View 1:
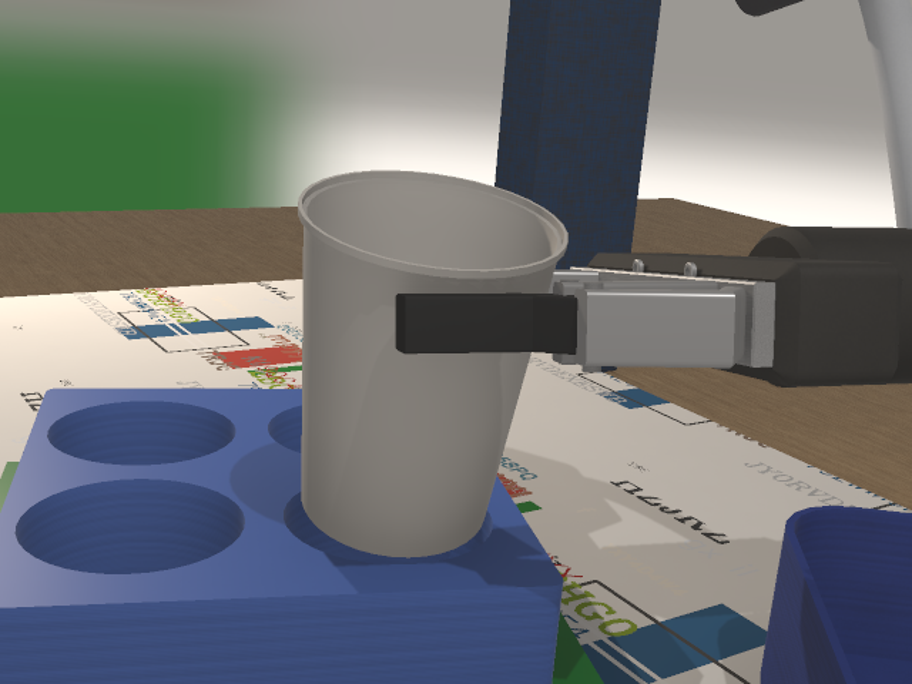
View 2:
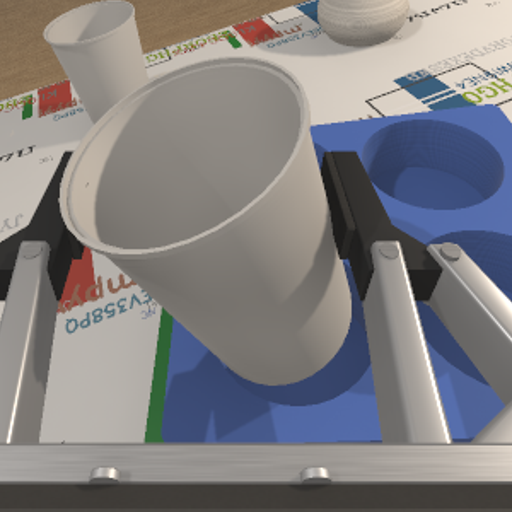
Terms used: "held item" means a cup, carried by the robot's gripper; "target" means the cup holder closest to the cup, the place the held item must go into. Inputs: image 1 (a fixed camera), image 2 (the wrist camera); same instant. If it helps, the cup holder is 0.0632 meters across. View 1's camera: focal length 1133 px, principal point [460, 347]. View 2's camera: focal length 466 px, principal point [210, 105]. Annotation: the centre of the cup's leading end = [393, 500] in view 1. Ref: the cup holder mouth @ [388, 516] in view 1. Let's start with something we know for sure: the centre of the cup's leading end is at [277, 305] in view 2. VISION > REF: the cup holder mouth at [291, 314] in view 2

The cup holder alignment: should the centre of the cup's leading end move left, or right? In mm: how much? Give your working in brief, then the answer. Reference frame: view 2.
Tip at [277, 305], cup holder at [291, 314]
Gap along the axis ≈ 7.4 mm
Pushed straight in, it lands at [279, 316]
Its miss has a component of 12.5 px left
Scale that way ≈ 2.62 px/mm
Offset = 12.5 / 2.62 = 4.8 mm
Answer: Right, 4.8 mm
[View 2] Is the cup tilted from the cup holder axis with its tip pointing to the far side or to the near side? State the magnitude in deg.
Far side, 1°
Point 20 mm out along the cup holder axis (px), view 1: [392, 454]
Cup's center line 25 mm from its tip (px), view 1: [404, 428]
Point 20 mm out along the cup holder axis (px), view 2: [286, 284]
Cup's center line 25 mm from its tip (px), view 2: [255, 269]
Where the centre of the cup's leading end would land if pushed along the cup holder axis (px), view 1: [392, 522]
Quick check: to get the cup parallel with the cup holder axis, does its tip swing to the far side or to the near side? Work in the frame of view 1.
Near side
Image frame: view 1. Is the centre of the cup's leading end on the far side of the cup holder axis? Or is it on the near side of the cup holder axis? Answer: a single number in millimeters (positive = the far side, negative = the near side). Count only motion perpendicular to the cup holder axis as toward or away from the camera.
-4.6
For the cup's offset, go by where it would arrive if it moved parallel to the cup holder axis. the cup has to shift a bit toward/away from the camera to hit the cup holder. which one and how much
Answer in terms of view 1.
away, 4.6 mm
